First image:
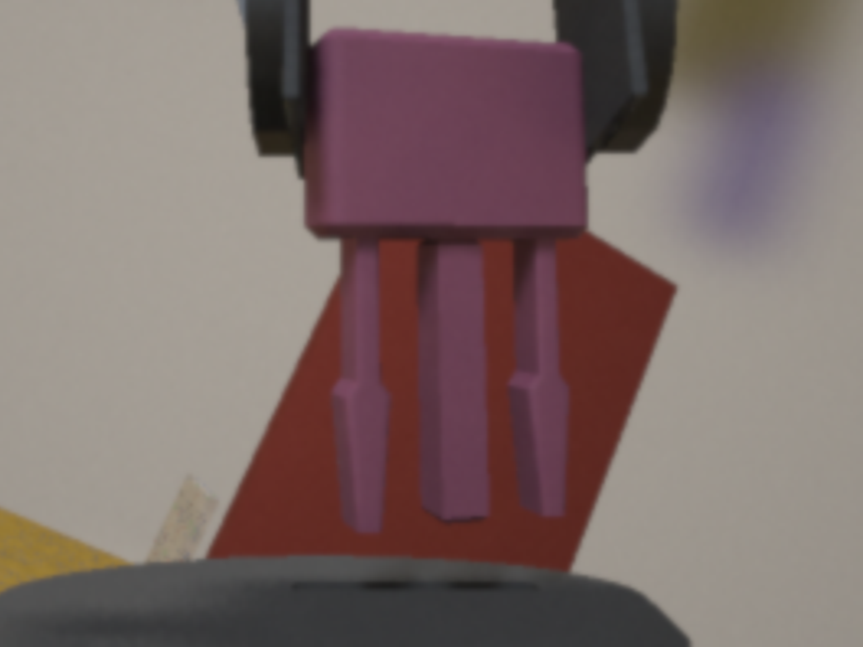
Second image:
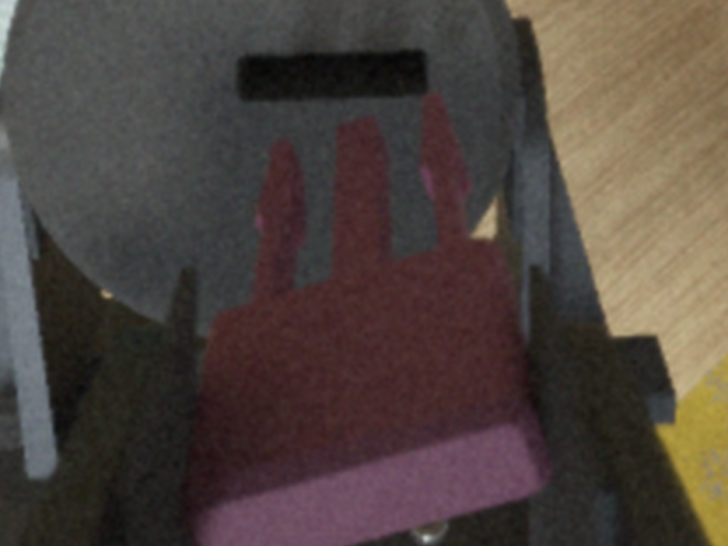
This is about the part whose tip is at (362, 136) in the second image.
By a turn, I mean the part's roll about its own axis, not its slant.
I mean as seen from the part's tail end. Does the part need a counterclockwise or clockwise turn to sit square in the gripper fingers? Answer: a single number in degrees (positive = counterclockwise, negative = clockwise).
-18
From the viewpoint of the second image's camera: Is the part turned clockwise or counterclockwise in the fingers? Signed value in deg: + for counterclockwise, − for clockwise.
18
